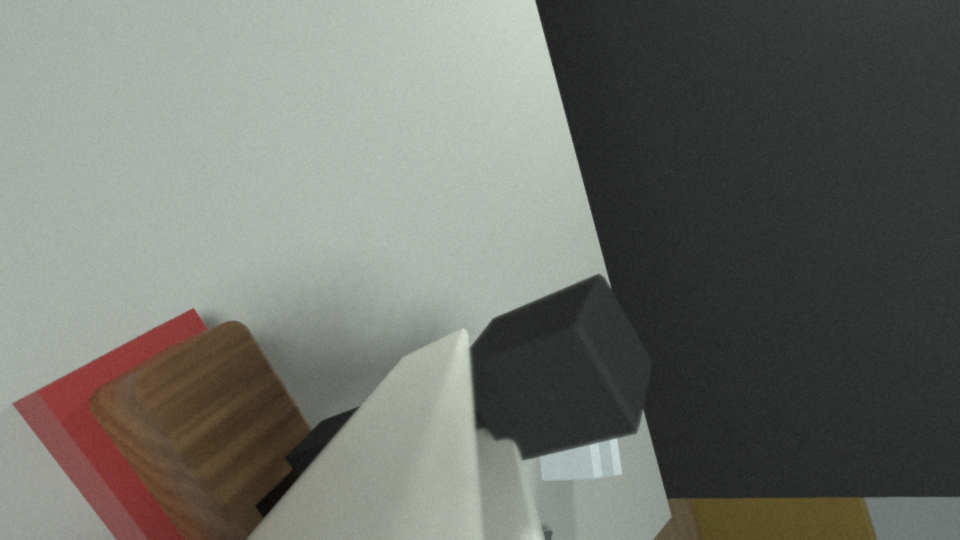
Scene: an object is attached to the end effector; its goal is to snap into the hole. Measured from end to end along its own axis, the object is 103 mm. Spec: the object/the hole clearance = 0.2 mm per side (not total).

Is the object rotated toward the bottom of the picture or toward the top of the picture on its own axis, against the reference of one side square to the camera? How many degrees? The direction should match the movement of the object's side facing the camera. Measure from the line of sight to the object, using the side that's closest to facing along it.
24 deg down

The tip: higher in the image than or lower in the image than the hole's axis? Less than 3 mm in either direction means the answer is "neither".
higher

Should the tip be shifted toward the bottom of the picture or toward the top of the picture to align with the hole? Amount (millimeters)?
12.6 mm down

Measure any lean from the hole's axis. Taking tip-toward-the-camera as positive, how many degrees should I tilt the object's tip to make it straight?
-2 degrees

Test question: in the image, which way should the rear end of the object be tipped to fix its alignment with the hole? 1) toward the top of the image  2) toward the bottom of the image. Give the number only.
2

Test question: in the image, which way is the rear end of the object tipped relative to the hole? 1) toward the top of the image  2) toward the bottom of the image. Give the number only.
1

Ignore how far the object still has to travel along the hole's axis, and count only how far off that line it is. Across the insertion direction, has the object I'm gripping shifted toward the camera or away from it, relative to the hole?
It has shifted away from the camera.

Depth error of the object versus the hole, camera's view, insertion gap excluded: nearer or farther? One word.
farther

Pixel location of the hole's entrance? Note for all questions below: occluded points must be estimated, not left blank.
(286, 495)

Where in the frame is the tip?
(311, 449)

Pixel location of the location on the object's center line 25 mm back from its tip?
(366, 431)

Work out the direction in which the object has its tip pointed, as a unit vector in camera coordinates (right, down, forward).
[-0.77, 0.37, 0.52]

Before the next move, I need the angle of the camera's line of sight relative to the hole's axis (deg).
31

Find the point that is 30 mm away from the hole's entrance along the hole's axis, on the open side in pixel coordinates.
(347, 493)

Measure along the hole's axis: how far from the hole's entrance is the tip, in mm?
10.2 mm

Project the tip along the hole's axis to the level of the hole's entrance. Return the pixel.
(292, 451)
